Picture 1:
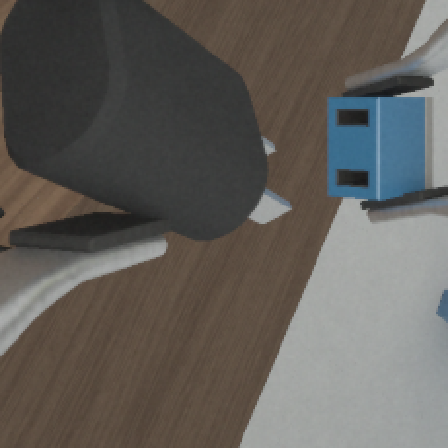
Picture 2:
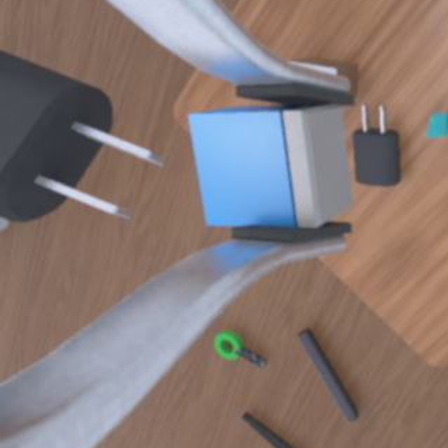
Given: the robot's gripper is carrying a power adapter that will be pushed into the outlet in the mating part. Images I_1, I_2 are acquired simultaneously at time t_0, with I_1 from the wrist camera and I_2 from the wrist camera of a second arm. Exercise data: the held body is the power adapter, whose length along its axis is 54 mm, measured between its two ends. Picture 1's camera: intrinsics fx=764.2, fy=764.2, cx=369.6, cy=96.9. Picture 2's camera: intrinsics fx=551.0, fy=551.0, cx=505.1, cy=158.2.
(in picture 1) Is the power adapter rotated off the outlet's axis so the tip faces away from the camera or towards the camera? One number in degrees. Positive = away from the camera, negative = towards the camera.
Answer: +10

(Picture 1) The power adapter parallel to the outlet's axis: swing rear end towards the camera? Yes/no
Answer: No

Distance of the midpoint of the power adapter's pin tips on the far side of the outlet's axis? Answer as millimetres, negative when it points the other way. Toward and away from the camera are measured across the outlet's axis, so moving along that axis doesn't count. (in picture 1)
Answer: +4

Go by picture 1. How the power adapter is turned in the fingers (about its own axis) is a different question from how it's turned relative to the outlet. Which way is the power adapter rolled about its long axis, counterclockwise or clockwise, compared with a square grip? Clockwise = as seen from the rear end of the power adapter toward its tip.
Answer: Counterclockwise

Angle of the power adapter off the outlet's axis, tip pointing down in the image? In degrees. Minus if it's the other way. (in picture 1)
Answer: +22

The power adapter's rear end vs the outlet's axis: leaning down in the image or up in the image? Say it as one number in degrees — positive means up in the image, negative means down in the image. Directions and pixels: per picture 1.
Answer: +22

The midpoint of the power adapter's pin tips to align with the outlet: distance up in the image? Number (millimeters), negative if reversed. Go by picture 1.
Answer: +5

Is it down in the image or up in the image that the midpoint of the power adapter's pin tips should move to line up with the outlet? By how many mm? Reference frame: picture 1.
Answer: Up, 5 mm

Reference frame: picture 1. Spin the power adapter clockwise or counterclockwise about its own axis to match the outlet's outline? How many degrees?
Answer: Clockwise, 32°
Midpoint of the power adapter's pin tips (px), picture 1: [269, 184]
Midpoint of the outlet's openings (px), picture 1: [352, 147]
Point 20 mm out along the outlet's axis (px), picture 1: [291, 154]
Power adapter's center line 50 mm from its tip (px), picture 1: [72, 68]
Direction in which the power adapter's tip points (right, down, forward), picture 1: [0.41, 0.40, 0.82]
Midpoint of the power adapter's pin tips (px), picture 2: [141, 186]
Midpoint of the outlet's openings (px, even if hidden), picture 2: [221, 163]
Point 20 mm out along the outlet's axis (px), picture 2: [137, 164]
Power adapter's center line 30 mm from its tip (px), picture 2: [13, 135]
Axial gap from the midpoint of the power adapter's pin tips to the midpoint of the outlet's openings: 23 mm
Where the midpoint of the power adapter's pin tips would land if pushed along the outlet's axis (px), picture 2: [235, 186]
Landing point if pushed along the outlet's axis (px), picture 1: [341, 173]

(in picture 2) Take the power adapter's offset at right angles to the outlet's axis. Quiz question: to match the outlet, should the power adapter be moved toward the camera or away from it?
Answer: Toward it
